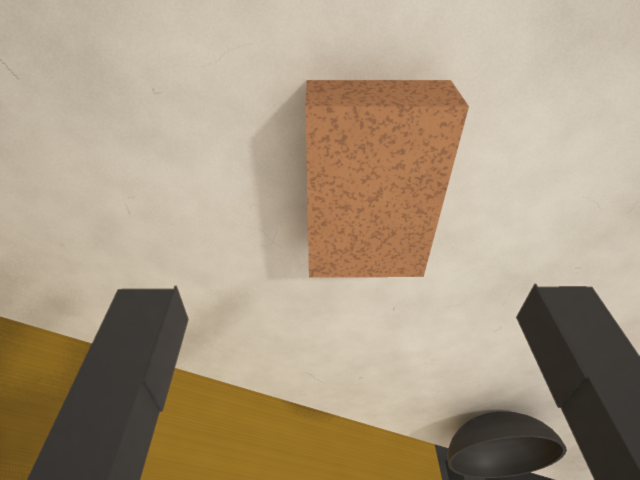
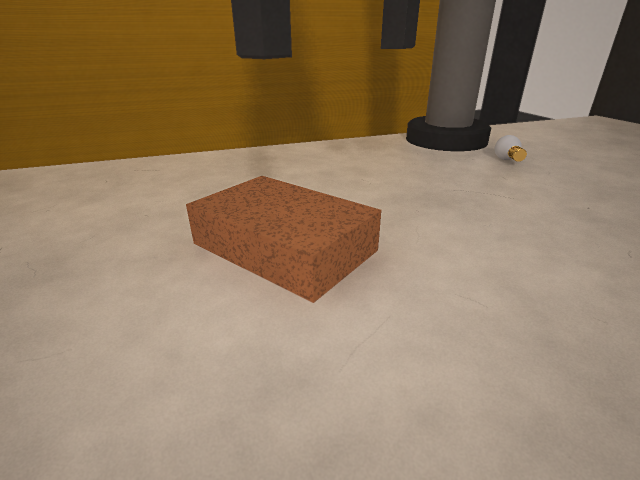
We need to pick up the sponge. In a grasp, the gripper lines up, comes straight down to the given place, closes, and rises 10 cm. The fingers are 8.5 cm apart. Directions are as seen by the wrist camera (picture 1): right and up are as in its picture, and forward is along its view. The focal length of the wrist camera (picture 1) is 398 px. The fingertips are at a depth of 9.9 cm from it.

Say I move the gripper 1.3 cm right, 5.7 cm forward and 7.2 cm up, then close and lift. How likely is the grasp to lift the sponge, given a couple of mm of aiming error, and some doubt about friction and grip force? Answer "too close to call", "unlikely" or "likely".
likely

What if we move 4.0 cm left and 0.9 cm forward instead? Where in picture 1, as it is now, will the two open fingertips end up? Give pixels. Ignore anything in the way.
(46, 297) and (361, 296)

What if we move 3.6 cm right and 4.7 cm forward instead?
(324, 282) and (555, 281)

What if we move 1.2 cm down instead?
(183, 350) and (524, 347)

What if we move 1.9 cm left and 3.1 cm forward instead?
(157, 287) and (417, 286)

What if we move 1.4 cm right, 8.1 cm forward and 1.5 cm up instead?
(275, 241) and (462, 241)

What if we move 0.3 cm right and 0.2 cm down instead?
(197, 310) and (538, 308)

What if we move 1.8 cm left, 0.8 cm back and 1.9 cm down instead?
(93, 390) and (464, 387)
